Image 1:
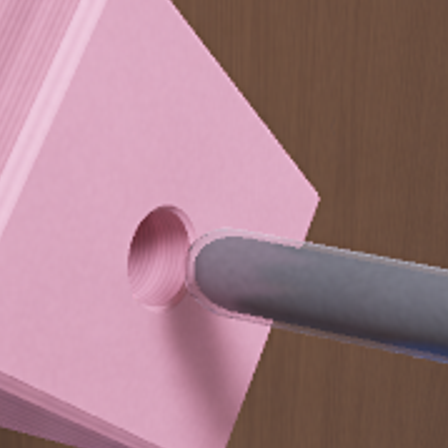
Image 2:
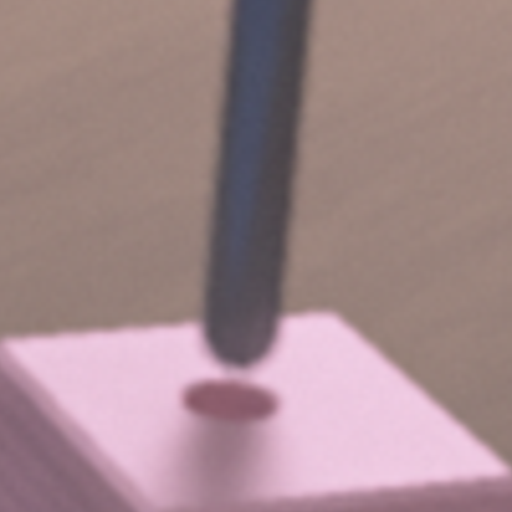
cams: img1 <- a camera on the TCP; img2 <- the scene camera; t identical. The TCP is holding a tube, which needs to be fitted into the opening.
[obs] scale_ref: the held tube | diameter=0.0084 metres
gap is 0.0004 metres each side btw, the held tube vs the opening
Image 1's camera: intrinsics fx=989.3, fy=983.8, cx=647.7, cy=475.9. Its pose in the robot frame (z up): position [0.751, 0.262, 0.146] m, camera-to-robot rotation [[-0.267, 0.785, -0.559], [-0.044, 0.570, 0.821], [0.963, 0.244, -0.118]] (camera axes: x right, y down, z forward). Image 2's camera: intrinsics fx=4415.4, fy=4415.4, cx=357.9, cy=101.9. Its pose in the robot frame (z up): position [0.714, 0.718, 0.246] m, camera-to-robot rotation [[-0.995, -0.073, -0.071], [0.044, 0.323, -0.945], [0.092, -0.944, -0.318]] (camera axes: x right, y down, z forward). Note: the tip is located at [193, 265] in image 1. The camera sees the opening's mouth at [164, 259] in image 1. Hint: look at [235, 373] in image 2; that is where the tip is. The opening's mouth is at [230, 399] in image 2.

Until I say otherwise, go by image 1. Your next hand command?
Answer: It's lined up and straight, so slide it straight in.
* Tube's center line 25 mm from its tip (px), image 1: [438, 314]
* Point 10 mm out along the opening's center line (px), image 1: [260, 282]
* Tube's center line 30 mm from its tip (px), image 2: [265, 70]
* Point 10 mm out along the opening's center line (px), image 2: [239, 302]
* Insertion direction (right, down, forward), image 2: [-0.09, 0.94, 0.32]
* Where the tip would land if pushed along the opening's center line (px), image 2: [233, 400]
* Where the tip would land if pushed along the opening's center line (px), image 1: [166, 259]
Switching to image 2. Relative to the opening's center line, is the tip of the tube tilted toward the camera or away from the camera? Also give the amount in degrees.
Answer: Toward, 2 deg
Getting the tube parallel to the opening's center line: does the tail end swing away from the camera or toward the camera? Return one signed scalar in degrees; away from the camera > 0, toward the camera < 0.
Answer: -2
